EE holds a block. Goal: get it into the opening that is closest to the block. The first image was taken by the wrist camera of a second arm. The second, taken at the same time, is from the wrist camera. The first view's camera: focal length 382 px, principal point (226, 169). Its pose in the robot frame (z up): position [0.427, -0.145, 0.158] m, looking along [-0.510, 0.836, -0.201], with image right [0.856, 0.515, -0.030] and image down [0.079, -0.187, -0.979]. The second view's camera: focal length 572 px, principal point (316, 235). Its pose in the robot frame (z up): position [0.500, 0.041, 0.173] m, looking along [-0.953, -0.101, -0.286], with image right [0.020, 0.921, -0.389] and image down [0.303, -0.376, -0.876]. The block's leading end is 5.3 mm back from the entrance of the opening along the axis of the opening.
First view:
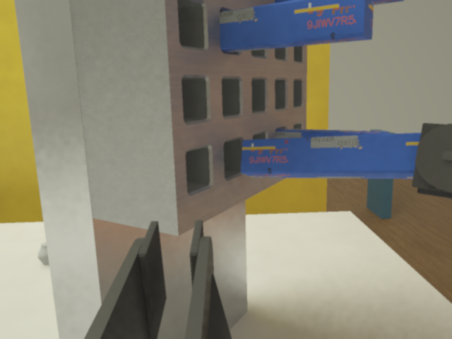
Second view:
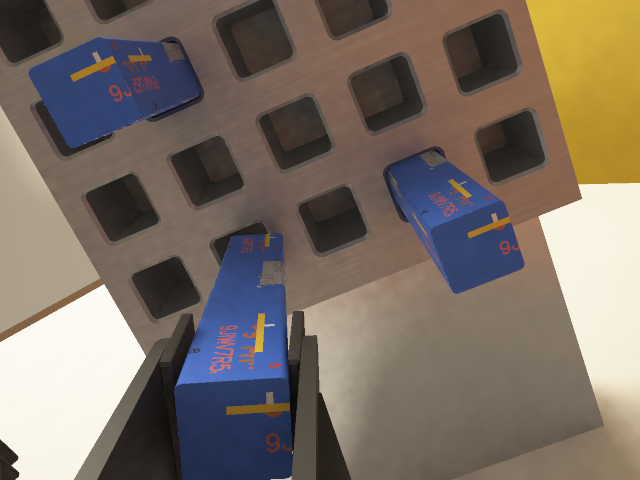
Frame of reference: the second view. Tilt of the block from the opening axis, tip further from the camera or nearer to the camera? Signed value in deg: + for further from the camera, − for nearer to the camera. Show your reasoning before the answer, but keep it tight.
If it were straight, the block would be seen about 21° from end-on
It's seen about 15° from end-on
Its back end leans 21 - 15 = 6° nearer to the camera, so its tip points further from the camera
Final answer: 6
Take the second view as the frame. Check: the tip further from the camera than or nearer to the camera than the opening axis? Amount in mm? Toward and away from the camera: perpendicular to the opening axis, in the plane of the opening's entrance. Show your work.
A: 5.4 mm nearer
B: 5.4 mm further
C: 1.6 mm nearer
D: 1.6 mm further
The second view: tip at (258, 260), opening at (247, 256)
The first view: tip at (248, 159), opening at (234, 158)
Let g be the gap along the axis, d the offset away from the second view's camera, and s the offset to the right in the second view
s ≈ 3.1 mm
In the second view it looks 0.3 mm out along the axis: 0.35 g + 0.94 d - 0.02 s = 0.3
In the first view it looks 6.4 mm out along the axis: 0.87 g - 0.22 d + 0.44 s = 6.4
Solving: g = 5.4 mm, d = -1.6 mm
Final answer: C
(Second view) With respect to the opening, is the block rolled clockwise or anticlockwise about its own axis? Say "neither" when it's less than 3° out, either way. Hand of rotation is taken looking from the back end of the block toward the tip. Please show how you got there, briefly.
Across its tip, its midline runs from (231, 261) to (284, 258)
Matched to the opening, that would run from (234, 270) to (282, 249)
So it's rolled about 21° clockwise
Final answer: Clockwise
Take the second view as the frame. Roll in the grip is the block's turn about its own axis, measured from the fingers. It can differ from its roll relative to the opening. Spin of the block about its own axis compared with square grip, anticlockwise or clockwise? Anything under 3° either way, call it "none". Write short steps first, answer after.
Across its tip, its midline runs from (231, 261) to (284, 258)
Square in the fingers, that would run from (231, 261) to (284, 258)
So it's rolled about 0°
Final answer: none
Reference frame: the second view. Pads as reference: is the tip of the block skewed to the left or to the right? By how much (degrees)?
Left, 5°
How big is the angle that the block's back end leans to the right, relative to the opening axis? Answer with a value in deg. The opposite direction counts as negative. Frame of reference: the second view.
1
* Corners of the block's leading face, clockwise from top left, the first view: (242, 139), (255, 147), (253, 177), (240, 172)
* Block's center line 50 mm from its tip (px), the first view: (364, 157)
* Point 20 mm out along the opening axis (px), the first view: (275, 161)
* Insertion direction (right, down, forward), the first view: [-0.86, -0.08, 0.51]
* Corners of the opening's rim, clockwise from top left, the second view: (211, 242), (261, 221), (284, 269), (234, 289)
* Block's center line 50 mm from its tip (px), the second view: (249, 323)
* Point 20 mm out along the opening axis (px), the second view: (240, 281)
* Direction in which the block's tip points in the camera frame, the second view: [-0.07, -0.21, 0.97]
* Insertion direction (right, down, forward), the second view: [-0.02, -0.30, 0.95]
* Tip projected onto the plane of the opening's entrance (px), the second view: (259, 253)
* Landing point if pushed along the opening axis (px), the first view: (238, 158)
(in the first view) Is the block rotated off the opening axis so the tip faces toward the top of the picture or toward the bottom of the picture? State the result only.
Down
